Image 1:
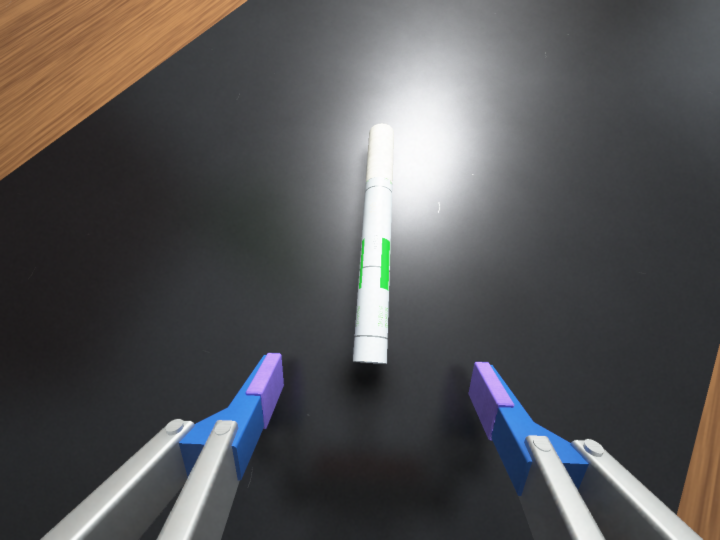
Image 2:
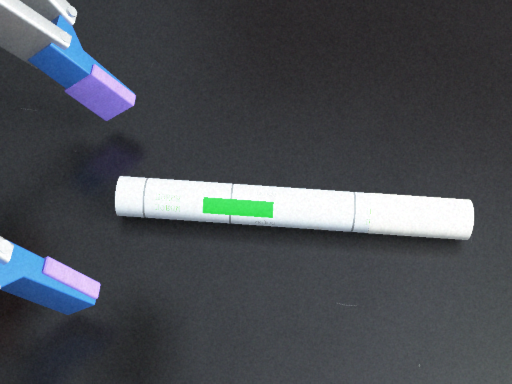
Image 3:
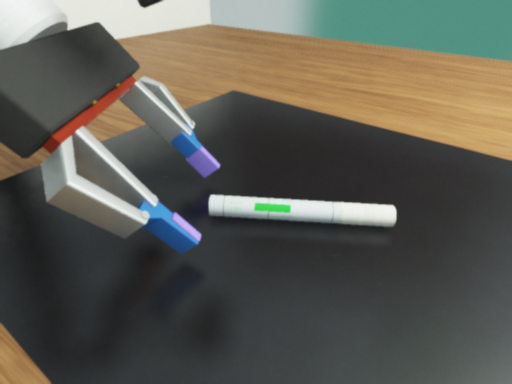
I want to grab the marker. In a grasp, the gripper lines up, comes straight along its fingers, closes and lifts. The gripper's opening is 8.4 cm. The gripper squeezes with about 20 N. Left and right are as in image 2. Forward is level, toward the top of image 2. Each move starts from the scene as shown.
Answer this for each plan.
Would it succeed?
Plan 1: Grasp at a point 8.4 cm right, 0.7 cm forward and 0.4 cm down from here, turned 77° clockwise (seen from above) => No.
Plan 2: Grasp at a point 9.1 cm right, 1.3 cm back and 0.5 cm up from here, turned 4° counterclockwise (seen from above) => No.
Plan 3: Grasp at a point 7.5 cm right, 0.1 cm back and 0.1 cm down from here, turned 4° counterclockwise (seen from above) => Yes.
